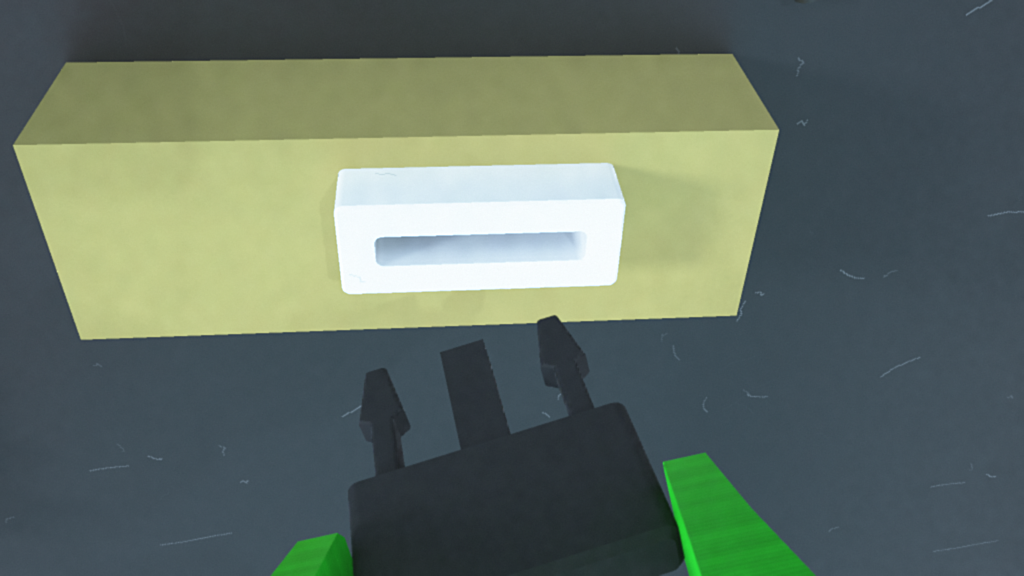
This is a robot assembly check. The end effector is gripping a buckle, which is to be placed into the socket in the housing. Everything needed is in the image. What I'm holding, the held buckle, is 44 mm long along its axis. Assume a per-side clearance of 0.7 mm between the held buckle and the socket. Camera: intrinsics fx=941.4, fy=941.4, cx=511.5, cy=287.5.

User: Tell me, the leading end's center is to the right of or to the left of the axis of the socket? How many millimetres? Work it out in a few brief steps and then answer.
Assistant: Leading end at (464, 355), socket at (481, 248)
Gap along the axis ≈ 19.4 mm
Pushed straight in, it lands at (459, 273)
Its miss has a component of 24.4 px left
Scale that way ≈ 6.25 px/mm
Offset = 24.4 / 6.25 = 3.9 mm
Final answer: 3.9 mm left
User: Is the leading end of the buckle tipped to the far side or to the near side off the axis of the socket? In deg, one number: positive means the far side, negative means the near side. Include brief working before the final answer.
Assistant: Leading end at (464, 355)
30 mm back along its center line: (502, 506)
If it were straight, that would be at (476, 523)
The difference has a component of 12.9 px to the near side
At about 5.21 px/mm, that's 12.9 / 5.21 = 2.5 mm
Its tail end leans asin(2.5 / 30) = 5° that way, so its leading end points to the far side
Final answer: +5
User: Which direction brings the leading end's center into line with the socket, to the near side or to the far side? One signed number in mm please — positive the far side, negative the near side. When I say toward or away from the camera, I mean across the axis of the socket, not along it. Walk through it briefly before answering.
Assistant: Leading end at (464, 355), socket at (481, 248)
Gap along the axis ≈ 19.4 mm
Pushed straight in, it lands at (459, 273)
Its miss has a component of 22.5 px to the far side
Scale that way ≈ 4.97 px/mm
Offset = 22.5 / 4.97 = 4.5 mm
Final answer: -4.5
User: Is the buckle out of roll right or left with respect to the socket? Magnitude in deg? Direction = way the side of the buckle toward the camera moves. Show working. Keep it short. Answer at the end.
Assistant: Across its leading end, its midline runs from (368, 384) to (560, 325)
Matched to the socket, that would run from (364, 366) to (561, 344)
So it's rolled about 14° left
Final answer: 14° left
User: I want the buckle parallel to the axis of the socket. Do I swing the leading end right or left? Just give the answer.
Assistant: right
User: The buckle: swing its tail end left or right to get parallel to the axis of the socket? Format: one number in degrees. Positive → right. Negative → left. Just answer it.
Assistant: -6
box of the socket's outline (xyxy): [373, 230, 587, 266]
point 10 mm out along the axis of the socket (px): (485, 288)
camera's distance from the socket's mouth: 15.0 cm
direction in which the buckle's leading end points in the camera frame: [-0.19, -0.55, 0.82]
